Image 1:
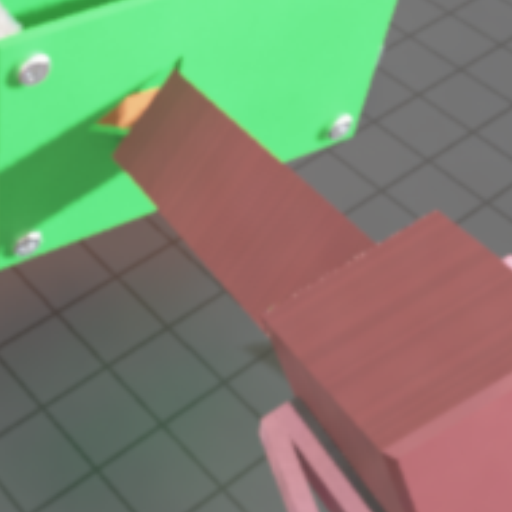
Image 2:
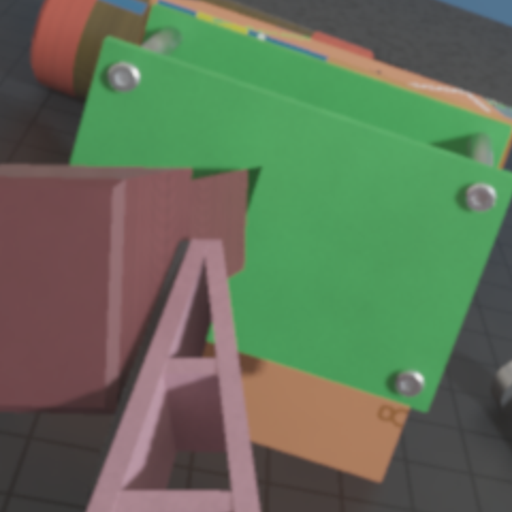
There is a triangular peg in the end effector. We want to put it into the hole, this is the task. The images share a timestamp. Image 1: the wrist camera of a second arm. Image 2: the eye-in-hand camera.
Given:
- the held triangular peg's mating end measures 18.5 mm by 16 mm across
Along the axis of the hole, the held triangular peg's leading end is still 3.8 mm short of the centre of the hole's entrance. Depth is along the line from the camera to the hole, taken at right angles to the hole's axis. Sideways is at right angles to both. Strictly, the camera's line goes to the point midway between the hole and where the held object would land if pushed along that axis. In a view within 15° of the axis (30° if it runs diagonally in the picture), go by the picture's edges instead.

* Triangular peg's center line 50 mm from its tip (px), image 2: (122, 252)

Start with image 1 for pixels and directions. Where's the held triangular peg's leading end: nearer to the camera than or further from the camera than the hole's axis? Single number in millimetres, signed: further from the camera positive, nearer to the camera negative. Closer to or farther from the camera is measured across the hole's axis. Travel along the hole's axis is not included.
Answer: 1.4

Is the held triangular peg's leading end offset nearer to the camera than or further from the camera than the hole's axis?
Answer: Further

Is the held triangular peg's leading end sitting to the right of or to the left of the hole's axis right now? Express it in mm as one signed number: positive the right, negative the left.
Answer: 0.6

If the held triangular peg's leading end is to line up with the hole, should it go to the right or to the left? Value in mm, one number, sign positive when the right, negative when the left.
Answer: -0.6
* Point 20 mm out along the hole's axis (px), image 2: (189, 249)

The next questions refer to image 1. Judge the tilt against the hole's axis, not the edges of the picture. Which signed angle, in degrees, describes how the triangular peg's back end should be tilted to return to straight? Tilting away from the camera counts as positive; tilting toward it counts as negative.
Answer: +18°

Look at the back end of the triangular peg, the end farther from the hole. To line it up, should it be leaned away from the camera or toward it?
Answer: Away

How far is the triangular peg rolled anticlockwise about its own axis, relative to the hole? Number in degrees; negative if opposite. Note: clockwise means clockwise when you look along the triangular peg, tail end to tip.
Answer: 19

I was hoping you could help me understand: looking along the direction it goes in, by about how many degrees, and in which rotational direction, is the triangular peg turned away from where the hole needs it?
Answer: 19° counterclockwise
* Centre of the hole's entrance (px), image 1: (147, 109)
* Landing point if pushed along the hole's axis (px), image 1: (152, 110)
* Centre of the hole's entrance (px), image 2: (217, 203)
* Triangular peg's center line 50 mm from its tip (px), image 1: (326, 284)
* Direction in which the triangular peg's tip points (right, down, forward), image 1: [-0.29, -0.45, 0.84]
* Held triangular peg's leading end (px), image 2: (217, 218)
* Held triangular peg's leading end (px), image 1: (164, 124)
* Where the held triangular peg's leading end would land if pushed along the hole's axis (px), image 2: (222, 209)

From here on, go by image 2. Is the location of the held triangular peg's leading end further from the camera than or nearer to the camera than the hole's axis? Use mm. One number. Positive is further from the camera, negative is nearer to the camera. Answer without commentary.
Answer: 0.6
